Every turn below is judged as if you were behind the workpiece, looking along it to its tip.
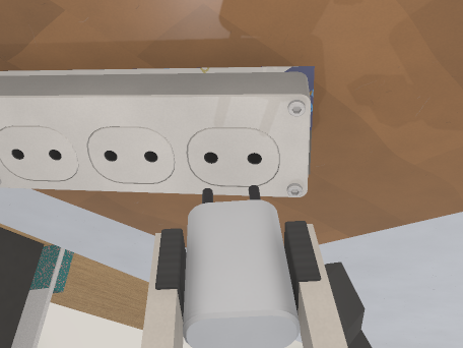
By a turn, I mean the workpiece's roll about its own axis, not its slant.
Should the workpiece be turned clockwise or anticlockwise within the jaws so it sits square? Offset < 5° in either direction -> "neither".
neither
